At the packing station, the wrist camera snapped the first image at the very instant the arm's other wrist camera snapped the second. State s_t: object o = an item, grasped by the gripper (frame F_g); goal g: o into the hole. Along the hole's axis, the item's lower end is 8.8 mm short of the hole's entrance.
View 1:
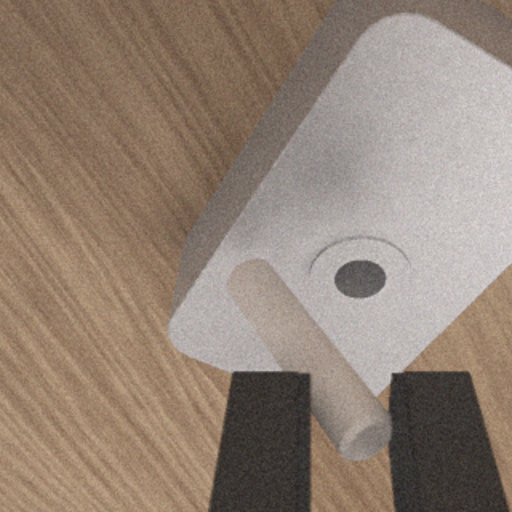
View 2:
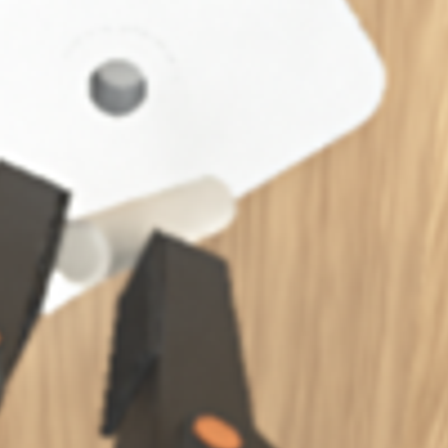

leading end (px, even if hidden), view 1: x=248, y=276
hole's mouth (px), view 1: x=360, y=279
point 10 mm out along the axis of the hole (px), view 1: x=362, y=314
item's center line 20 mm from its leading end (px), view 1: x=296, y=342
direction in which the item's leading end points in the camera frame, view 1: [-0.46, -0.54, 0.71]
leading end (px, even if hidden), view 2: x=211, y=202
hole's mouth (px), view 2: x=117, y=88
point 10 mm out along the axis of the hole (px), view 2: x=114, y=103
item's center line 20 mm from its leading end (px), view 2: x=156, y=223
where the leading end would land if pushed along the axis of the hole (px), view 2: x=210, y=184
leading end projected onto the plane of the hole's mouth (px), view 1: x=250, y=246
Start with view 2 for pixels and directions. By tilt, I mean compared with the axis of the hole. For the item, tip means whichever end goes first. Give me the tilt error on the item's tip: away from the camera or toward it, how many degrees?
Away from the camera, 9.3°
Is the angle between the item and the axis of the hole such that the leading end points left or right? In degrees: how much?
26.2 degrees right
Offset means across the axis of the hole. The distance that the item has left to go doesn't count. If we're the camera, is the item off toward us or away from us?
away from us
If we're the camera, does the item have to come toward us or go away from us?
toward us
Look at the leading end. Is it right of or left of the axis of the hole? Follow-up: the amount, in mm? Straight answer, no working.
16.0 mm right
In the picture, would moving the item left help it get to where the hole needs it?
Yes
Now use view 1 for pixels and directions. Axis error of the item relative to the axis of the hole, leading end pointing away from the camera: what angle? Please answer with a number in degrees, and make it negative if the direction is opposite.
+3.6
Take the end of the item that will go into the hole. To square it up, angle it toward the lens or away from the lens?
Toward the lens
